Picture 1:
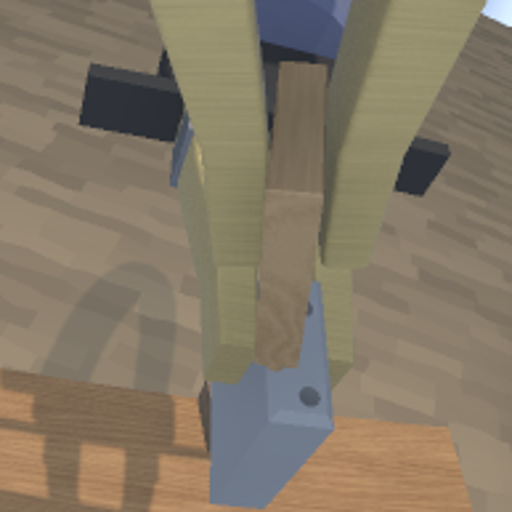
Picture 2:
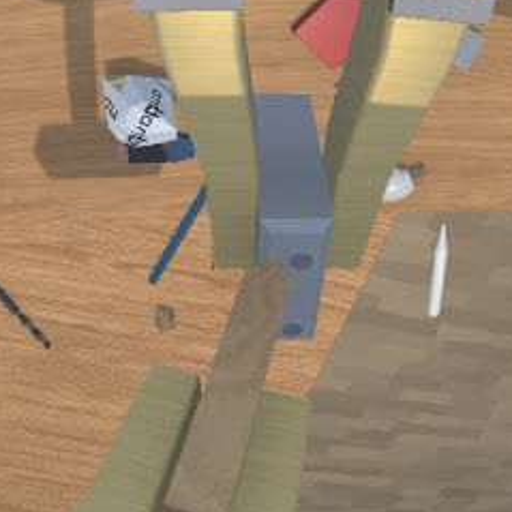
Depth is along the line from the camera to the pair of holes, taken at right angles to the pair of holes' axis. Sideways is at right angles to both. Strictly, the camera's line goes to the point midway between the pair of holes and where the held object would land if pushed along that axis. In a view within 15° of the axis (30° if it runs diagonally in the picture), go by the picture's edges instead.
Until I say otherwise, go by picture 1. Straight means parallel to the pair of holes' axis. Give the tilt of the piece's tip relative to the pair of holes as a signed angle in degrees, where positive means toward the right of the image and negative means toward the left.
+13°
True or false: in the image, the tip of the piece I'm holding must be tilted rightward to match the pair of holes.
False
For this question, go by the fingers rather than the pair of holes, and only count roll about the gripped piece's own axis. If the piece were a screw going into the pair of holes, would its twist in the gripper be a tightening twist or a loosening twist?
It would be a tightening twist of 7 degrees.
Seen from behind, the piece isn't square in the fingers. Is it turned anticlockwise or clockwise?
clockwise
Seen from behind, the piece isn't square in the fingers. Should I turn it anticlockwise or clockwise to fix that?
anticlockwise
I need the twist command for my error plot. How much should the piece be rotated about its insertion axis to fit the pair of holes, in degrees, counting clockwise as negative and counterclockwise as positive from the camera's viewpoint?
7°
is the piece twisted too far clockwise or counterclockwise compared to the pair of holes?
clockwise
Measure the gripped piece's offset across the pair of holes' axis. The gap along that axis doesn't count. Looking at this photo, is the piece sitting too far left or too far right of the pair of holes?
It's sitting too far left.
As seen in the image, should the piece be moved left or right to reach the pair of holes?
Right
